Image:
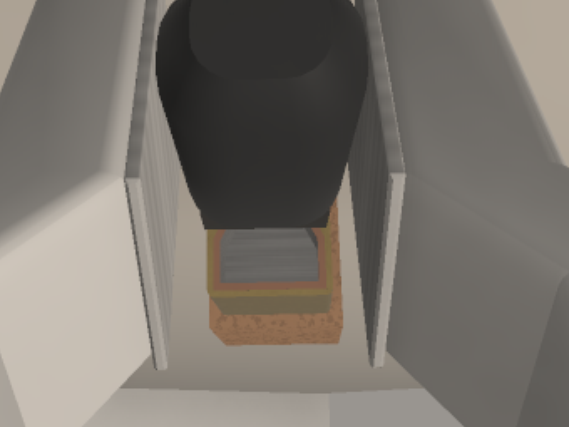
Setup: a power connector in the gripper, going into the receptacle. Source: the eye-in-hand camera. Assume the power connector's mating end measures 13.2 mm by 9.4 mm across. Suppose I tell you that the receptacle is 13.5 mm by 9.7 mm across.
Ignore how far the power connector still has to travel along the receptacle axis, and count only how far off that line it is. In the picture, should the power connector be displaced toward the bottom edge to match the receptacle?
Yes

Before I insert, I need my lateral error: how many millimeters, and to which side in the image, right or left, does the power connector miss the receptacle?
1 mm, right

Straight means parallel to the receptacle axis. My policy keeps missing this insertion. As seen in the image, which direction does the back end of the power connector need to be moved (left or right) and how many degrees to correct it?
Left, 2.3 degrees

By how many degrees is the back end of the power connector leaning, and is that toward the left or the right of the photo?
2.3°, toward the right.
